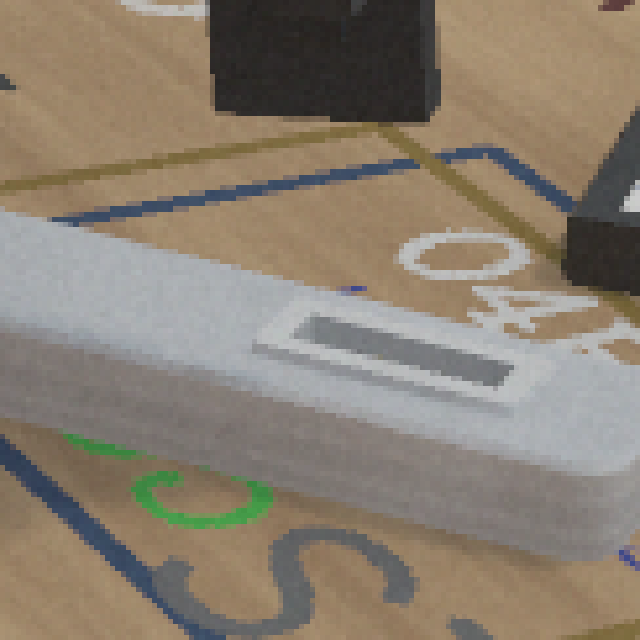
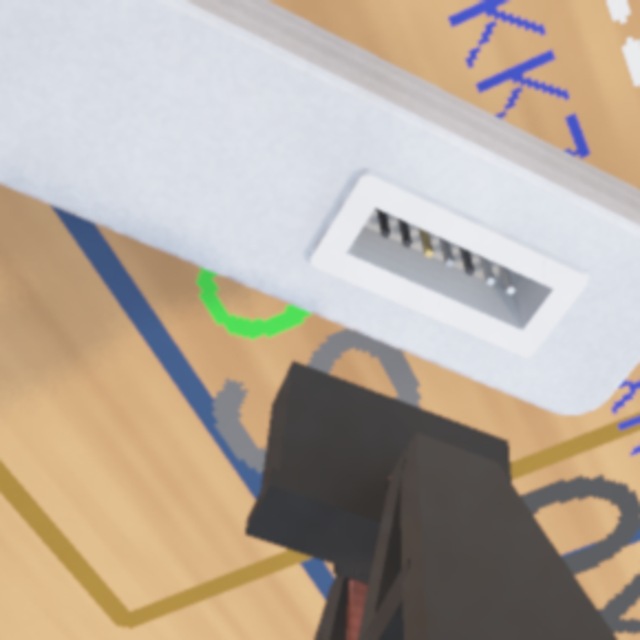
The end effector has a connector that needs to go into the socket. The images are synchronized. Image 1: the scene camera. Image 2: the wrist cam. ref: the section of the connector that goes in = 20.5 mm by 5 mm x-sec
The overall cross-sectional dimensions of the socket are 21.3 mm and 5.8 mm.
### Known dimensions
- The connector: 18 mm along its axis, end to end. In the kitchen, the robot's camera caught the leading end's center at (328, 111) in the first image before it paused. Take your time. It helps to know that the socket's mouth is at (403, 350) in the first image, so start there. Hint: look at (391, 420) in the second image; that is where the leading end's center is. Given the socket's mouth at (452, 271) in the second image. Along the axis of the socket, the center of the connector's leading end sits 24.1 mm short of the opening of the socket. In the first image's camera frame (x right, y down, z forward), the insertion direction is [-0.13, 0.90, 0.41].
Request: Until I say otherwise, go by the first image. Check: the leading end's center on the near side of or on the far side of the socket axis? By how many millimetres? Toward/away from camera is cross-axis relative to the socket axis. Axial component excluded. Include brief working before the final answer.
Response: The first image: leading end at (328, 111), socket at (403, 350)
The second image: leading end at (391, 420), socket at (452, 271)
Let g be the gap along the axis, d the offset away from the first image's camera, and s the offset to the right in the first image
s ≈ -8.9 mm
In the first image it looks 21.5 mm out along the axis: 0.9 g + 0.43 d = 21.5
In the second image it looks 11.1 mm out along the axis: 0.57 g - 0.75 d + 0.32 s = 11.1
Solving: g = 24.0 mm, d = -0.3 mm
=> Near side, 0.3 mm
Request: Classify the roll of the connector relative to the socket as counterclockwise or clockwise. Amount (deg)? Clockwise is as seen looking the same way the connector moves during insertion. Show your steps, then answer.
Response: Across its leading end, its midline runs from (222, 105) to (434, 117)
Matched to the socket, that would run from (227, 101) to (430, 121)
So it's rolled about 6° counterclockwise
=> Counterclockwise, 6 degrees
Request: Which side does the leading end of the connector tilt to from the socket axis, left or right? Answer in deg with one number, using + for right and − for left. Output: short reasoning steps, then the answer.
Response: Leading end at (328, 111)
10 mm back along its center line: (321, 9)
If it were straight, that would be at (335, 11)
The difference has a component of 14.7 px left
At about 10.9 px/mm, that's 14.7 / 10.9 = 1.3 mm
Its tail end leans asin(1.3 / 10) = 7° that way, so its leading end points right
=> 7
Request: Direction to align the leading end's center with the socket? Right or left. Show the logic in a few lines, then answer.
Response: Leading end at (328, 111), socket at (403, 350)
Gap along the axis ≈ 24.1 mm
Pushed straight in, it lands at (309, 344)
Its miss has a component of 94.2 px left
Scale that way ≈ 10.56 px/mm
Offset = 94.2 / 10.56 = 8.9 mm
=> Right
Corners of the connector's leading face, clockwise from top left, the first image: (230, 96), (441, 107), (426, 126), (214, 115)
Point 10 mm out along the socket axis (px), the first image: (412, 255)
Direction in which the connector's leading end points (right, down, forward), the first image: [0.01, 0.92, 0.39]
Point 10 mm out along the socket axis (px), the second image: (466, 330)
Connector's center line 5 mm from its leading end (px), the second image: (390, 455)
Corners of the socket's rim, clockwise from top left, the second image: (375, 207), (554, 289), (522, 330), (345, 253)
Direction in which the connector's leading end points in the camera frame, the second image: [0.02, -0.66, 0.75]
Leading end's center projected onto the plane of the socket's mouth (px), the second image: (364, 267)
